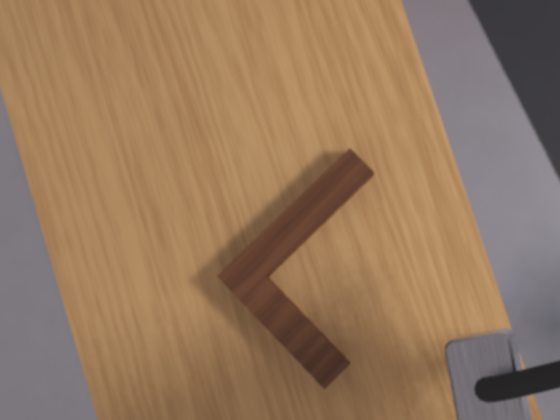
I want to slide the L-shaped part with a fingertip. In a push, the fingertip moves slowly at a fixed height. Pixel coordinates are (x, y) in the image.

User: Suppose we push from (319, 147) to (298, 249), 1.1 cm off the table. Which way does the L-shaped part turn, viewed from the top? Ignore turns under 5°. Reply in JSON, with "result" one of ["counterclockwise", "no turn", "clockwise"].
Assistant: {"result": "clockwise"}
